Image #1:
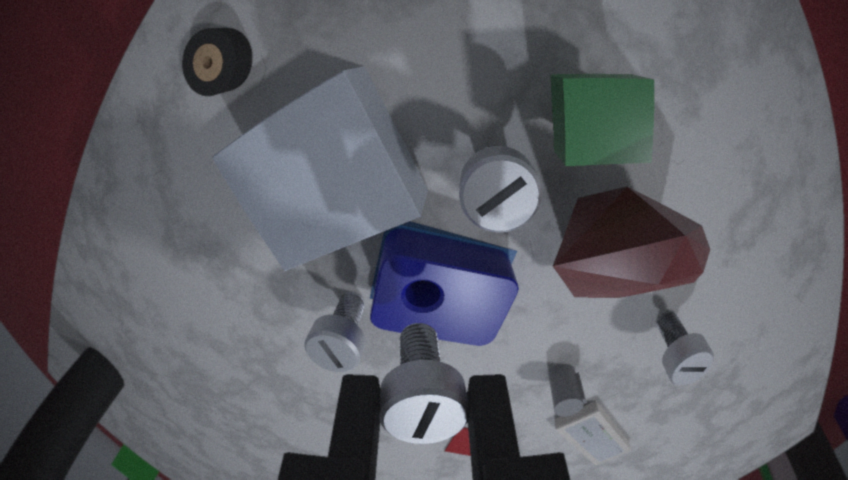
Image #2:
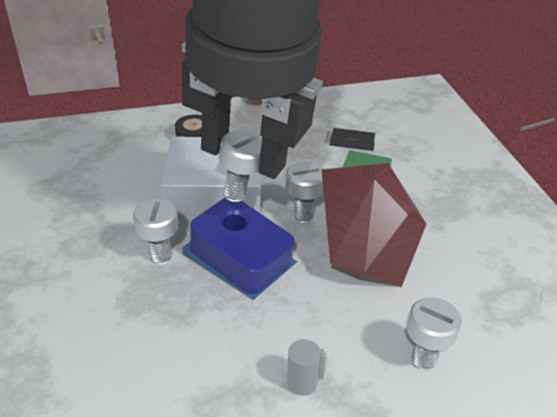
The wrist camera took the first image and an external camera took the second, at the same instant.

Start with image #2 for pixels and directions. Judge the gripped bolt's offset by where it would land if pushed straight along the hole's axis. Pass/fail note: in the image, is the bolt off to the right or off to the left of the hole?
Off to the left

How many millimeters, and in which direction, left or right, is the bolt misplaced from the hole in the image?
2.0 mm, left

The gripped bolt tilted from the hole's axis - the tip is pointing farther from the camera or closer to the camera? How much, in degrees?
Closer, 3°

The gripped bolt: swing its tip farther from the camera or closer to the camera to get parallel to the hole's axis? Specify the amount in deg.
Farther, 3°

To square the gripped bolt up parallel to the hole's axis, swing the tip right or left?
Right

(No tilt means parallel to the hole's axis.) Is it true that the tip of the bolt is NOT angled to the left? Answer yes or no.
no
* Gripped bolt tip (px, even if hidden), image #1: (418, 336)
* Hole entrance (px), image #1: (422, 296)
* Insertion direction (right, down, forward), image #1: [0.00, -0.51, 0.86]
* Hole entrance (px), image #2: (234, 220)
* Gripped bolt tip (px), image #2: (233, 194)
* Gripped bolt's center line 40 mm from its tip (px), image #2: (243, 148)
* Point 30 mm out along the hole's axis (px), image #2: (237, 190)
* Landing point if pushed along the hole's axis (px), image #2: (231, 220)
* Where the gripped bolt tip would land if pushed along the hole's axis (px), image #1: (418, 298)
